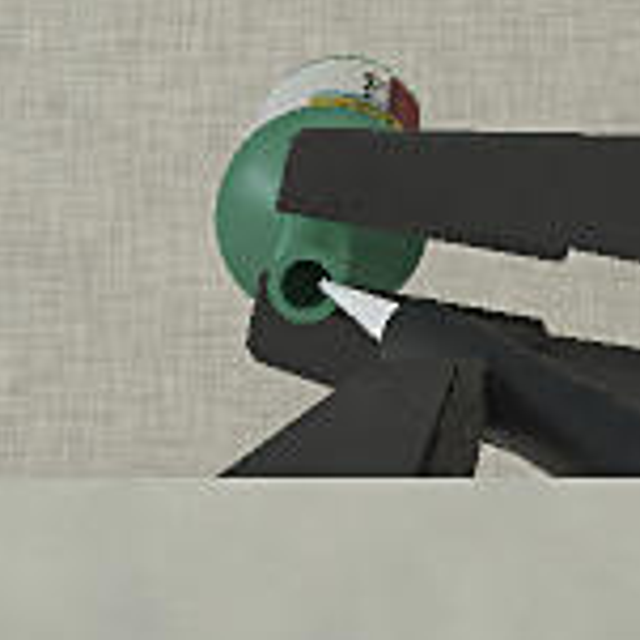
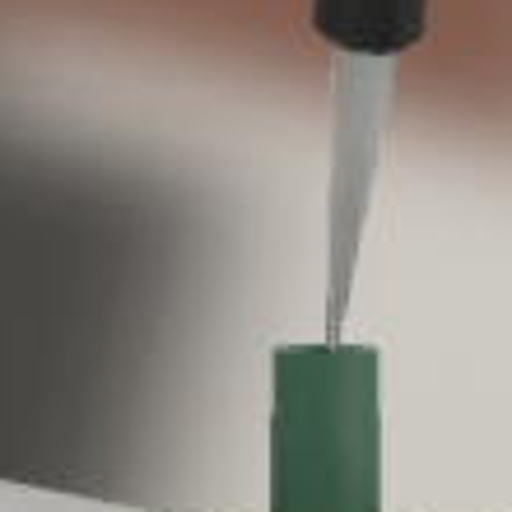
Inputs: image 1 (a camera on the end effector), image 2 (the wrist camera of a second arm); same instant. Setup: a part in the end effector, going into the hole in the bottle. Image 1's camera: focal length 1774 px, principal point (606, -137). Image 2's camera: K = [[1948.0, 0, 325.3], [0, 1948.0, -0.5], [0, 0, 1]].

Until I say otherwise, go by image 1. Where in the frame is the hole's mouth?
(305, 284)
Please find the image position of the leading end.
(324, 284)
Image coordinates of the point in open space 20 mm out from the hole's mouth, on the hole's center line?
(292, 334)
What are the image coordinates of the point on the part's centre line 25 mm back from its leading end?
(414, 336)
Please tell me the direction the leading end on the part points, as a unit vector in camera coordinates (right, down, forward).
[-0.49, 0.00, 0.87]
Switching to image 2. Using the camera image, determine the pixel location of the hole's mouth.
(325, 348)
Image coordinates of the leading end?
(332, 346)
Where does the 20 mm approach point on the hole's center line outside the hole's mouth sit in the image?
(325, 90)
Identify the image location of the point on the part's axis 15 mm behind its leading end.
(352, 167)
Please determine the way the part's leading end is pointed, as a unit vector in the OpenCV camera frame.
[-0.10, 0.94, 0.32]
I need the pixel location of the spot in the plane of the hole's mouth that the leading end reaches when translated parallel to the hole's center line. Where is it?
(332, 351)
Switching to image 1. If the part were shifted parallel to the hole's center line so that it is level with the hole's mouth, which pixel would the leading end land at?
(324, 283)
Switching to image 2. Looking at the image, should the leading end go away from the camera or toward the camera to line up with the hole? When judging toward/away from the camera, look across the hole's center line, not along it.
Away
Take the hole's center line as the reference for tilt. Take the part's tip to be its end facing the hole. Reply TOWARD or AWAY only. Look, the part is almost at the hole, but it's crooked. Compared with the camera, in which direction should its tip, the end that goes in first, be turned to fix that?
TOWARD
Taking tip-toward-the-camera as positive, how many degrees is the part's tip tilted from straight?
-23 degrees
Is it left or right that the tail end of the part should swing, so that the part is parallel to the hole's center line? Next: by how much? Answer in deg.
6° left
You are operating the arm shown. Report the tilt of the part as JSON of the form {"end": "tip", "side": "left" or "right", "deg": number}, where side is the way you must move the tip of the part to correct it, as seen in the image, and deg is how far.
{"end": "tip", "side": "right", "deg": 6}
